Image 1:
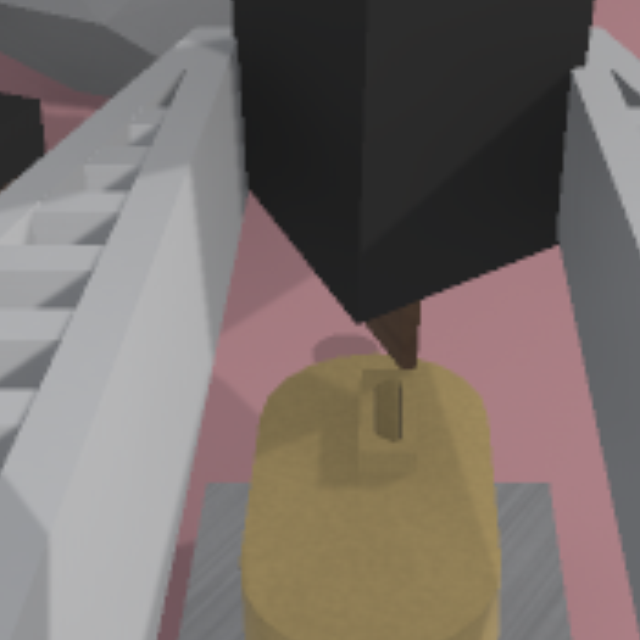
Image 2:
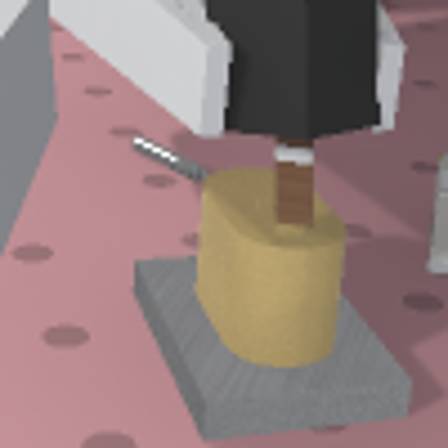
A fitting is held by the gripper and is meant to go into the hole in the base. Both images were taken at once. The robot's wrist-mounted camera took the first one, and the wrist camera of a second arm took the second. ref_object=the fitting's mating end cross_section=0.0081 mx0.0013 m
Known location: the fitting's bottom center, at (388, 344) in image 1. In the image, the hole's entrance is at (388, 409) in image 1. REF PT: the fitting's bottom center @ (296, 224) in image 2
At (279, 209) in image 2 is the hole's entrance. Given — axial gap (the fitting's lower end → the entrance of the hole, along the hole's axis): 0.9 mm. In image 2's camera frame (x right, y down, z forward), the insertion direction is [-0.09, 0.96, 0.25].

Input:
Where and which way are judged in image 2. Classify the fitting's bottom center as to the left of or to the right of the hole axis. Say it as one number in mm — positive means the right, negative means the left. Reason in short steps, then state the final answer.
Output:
Bottom at (296, 224), hole at (279, 209)
Gap along the axis ≈ 0.9 mm
Pushed straight in, it lands at (296, 229)
Its miss has a component of 18.3 px to the right
Scale that way ≈ 5.85 px/mm
Offset = 18.3 / 5.85 = 3.1 mm
Answer: 3.1

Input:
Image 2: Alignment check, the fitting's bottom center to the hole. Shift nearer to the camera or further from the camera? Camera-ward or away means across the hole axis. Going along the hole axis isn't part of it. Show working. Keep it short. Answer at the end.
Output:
Image 2: bottom at (296, 224), hole at (279, 209)
Image 1: bottom at (388, 344), hole at (388, 409)
Let g be the gap along the axis, d the offset away from image 2's camera, and s the offset to the right in image 2
s ≈ 3.1 mm
In image 2 it looks -2.2 mm out along the axis: 0.93 g + 0.38 d = -2.2
In image 1 it looks 5.8 mm out along the axis: 0.8 g - 0.55 d + 0.22 s = 5.8
Solving: g = 0.9 mm, d = -8.0 mm
Answer: Further

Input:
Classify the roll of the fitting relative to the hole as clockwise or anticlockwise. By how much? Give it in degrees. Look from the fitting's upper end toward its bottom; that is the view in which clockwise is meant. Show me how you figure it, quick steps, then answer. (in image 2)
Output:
Across its bottom, its midline runs from (278, 221) to (315, 227)
Matched to the hole, that would run from (289, 219) to (304, 229)
So it's rolled about 31° anticlockwise
Answer: 31° anticlockwise

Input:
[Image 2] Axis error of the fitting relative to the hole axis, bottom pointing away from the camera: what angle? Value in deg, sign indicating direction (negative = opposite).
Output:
-10

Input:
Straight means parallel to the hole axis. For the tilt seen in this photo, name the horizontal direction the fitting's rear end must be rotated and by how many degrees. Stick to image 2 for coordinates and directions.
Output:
Right, 6°

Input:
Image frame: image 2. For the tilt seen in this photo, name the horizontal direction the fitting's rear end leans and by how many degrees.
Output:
Left, 6°
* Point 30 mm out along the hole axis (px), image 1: (387, 94)
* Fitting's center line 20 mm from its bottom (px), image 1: (396, 176)
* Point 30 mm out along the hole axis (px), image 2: (295, 43)
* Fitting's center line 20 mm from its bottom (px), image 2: (294, 106)
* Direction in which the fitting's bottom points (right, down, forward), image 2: [0.02, 1.00, 0.08]
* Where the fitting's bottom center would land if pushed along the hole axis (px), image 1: (388, 352)

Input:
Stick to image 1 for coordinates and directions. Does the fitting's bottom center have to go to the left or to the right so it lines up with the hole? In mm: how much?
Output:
0.0 mm
